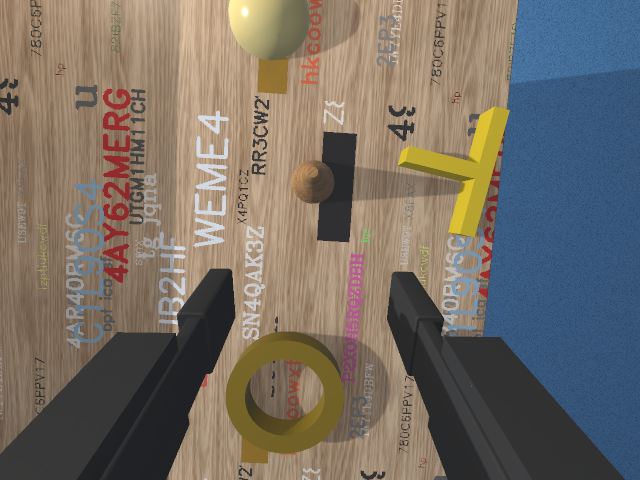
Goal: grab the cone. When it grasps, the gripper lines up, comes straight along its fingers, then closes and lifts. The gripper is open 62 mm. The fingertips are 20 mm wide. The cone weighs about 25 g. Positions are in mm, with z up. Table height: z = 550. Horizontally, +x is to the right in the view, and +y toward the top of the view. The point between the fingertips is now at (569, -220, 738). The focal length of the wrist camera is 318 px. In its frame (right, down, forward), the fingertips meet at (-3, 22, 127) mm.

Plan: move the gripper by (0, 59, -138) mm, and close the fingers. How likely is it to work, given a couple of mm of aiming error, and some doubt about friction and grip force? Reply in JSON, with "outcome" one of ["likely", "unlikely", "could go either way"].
{"outcome": "likely"}
